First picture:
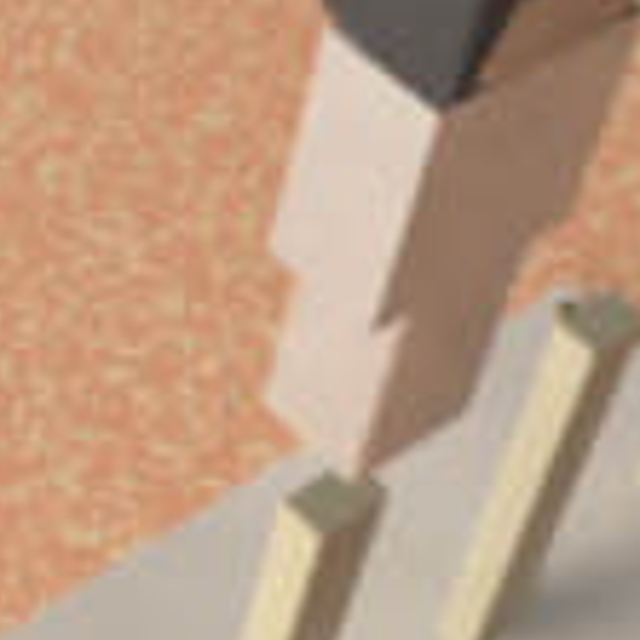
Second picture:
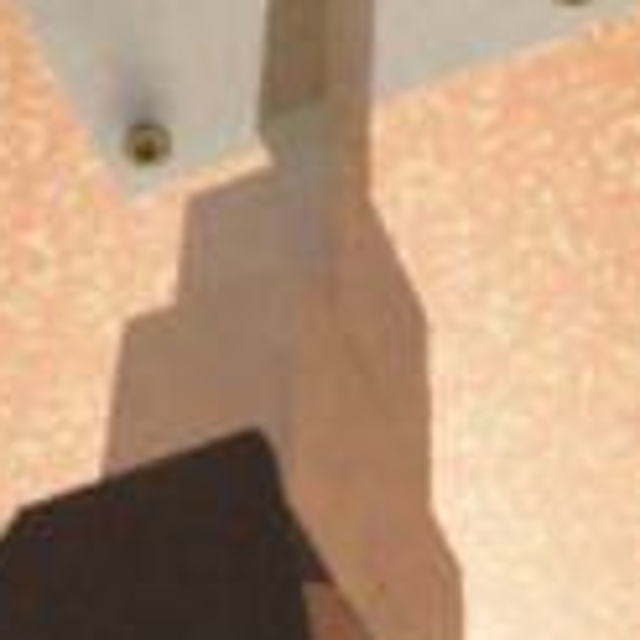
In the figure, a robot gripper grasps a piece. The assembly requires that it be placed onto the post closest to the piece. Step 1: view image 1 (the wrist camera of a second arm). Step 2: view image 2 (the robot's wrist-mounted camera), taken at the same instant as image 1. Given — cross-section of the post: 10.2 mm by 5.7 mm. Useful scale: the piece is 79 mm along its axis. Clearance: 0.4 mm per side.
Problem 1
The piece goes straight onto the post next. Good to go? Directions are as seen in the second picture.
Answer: Yes. It's lined up and straight, so guide it straight on.
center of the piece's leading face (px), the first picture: (366, 405)
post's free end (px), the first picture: (337, 496)
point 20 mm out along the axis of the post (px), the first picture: (380, 363)
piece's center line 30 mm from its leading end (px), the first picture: (439, 182)
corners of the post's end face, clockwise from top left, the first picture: (282, 499), (351, 455), (391, 492), (321, 538)
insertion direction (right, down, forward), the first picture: [-0.16, 0.81, 0.57]
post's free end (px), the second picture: (314, 167)
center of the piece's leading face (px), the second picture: (309, 261)
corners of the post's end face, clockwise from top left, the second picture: (253, 125), (321, 99), (373, 208), (307, 232)
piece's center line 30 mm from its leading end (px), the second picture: (297, 509)
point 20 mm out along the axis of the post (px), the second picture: (307, 307)
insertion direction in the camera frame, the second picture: [0.00, -0.68, 0.74]
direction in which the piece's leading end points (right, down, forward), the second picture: [0.00, -0.68, 0.74]
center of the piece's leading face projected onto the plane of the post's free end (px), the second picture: (314, 167)
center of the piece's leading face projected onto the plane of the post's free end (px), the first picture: (337, 496)
